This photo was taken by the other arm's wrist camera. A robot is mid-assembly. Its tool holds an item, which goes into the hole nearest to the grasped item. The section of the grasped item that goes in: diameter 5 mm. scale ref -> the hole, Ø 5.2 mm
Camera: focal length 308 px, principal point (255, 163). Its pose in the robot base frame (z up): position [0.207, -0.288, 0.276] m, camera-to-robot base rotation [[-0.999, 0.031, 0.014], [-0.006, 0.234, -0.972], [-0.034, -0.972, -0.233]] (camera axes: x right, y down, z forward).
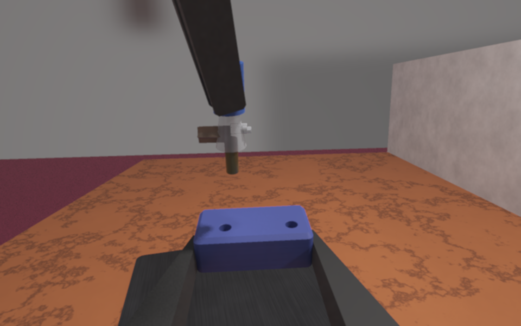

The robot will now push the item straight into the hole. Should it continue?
No. Tilt the item's rear end 4° away from the camera, pivoting on its tip. Shift the item 5 mm left and 1 mm towards the camera. Then slide it straight in.

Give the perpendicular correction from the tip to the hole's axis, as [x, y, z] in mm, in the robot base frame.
[4.6, 1.5, -0.3]

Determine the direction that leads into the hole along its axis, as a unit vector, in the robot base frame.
[0.00, -0.17, -0.99]
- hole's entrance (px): (225, 227)
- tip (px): (232, 171)
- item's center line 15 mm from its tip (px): (230, 135)
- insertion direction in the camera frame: [0.03, 0.92, 0.39]
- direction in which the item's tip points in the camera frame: [0.01, 0.89, 0.46]
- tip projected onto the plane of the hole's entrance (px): (236, 225)
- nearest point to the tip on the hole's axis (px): (220, 173)
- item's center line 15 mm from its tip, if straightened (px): (230, 134)
